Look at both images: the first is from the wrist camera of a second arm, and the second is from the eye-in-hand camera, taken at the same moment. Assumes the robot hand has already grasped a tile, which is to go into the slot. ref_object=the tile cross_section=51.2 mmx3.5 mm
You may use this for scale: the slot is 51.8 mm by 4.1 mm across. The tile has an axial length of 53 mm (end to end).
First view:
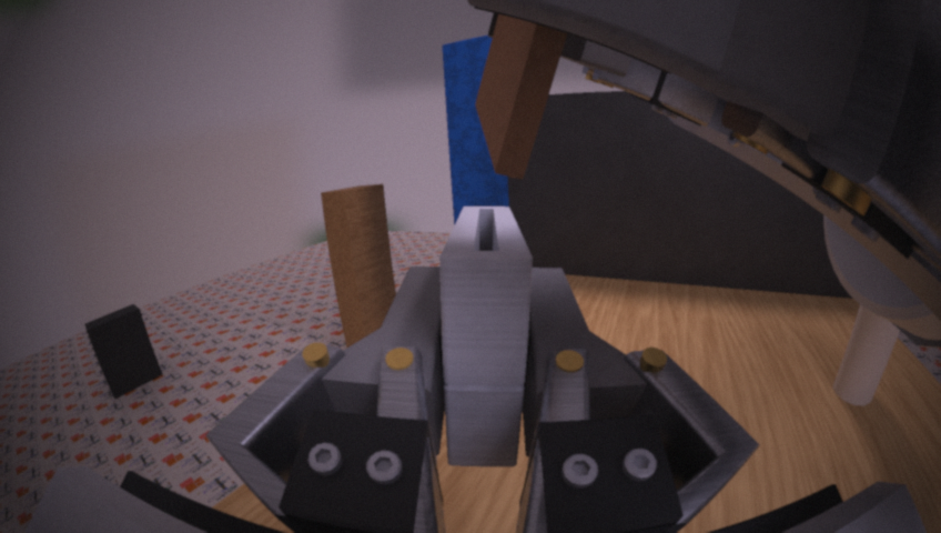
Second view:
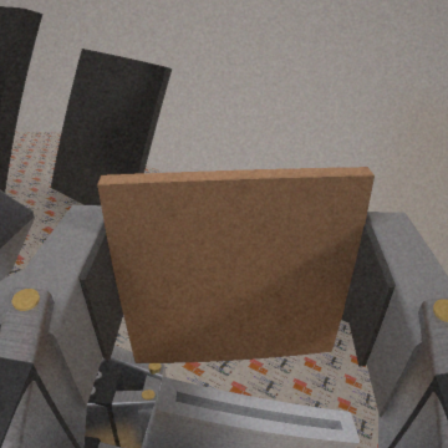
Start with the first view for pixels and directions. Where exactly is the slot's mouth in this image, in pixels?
(486, 223)

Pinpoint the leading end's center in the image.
(490, 129)

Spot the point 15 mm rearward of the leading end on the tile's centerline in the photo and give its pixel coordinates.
(511, 50)

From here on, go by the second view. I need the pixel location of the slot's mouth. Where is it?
(263, 414)

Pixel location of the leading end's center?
(234, 355)

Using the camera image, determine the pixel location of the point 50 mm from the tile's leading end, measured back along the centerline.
(239, 186)

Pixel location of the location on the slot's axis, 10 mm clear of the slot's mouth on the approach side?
(275, 391)

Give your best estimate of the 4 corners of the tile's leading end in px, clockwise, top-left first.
(136, 353), (328, 342), (331, 352), (135, 364)

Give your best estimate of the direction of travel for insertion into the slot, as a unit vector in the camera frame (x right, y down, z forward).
[-0.28, 0.91, 0.29]

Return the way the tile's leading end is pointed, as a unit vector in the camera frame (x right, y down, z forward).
[0.01, 0.85, 0.52]

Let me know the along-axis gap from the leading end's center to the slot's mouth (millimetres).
20.0 mm

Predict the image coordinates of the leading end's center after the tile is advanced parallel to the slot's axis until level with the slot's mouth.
(213, 406)

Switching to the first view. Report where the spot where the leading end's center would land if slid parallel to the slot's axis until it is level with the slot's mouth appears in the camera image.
(489, 236)

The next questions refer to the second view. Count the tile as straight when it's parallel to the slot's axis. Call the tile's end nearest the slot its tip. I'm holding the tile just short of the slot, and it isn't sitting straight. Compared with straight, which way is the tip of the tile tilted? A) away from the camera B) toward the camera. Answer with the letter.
A

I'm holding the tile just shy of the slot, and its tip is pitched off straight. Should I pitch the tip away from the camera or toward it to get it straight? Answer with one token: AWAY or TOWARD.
TOWARD

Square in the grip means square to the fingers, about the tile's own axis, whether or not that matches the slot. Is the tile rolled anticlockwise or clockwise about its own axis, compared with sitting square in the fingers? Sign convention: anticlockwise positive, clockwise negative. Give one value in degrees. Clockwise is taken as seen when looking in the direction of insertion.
+6

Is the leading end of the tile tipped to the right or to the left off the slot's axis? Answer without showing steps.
Right

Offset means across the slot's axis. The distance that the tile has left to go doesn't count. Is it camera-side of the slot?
Yes.

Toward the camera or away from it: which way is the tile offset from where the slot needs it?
Toward

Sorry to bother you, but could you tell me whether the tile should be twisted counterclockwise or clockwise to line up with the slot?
Clockwise

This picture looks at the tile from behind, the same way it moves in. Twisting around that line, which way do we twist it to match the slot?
Clockwise.
